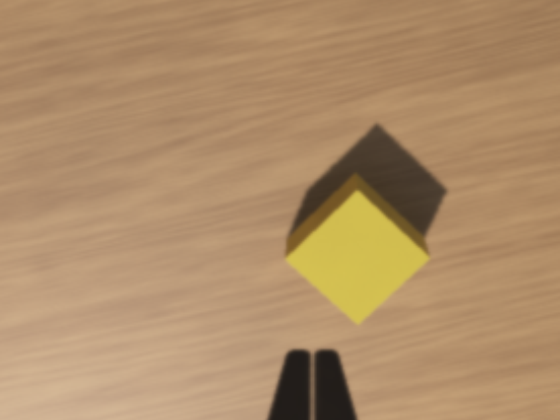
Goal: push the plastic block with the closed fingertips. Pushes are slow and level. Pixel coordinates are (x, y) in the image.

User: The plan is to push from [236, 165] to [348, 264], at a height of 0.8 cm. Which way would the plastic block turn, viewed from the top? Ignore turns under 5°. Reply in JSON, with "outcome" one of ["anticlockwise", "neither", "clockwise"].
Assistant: {"outcome": "anticlockwise"}
